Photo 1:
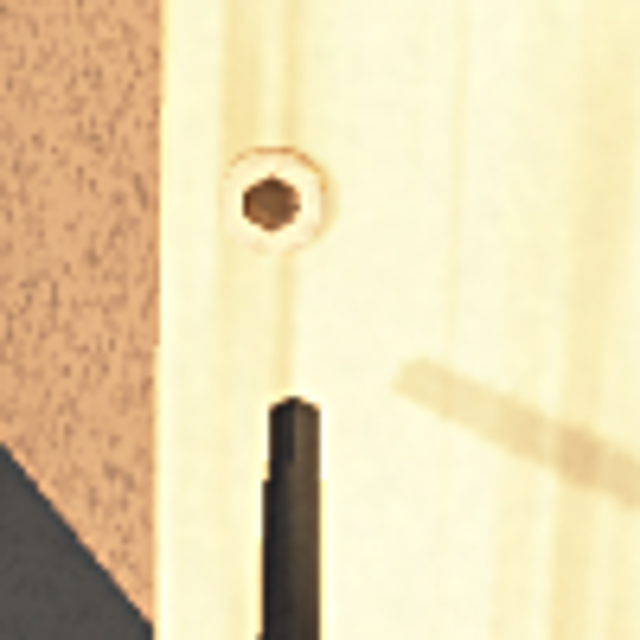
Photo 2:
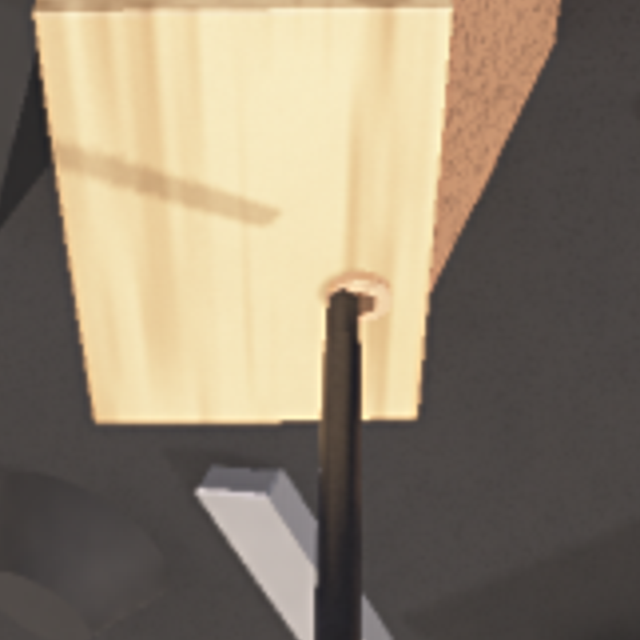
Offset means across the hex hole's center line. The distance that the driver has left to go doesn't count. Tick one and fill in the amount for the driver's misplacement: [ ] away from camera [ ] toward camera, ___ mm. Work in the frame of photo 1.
Away from camera, 14.1 mm
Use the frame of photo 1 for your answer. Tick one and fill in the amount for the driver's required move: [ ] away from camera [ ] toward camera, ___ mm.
Toward camera, 14.1 mm
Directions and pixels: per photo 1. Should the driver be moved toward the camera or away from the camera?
toward the camera
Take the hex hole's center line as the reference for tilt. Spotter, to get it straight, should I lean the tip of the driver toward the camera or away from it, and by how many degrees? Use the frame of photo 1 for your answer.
Away from the camera, 15°
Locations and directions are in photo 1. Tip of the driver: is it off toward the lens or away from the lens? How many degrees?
Toward the lens, 15°
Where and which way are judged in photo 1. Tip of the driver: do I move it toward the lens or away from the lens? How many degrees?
Away from the lens, 15°
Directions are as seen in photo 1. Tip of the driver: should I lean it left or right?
Right.
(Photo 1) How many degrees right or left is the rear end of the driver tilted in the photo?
6° right.
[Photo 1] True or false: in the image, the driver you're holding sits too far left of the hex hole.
False
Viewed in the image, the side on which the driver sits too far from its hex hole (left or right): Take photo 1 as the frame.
Right
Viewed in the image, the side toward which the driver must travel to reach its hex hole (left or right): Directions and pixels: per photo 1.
Left
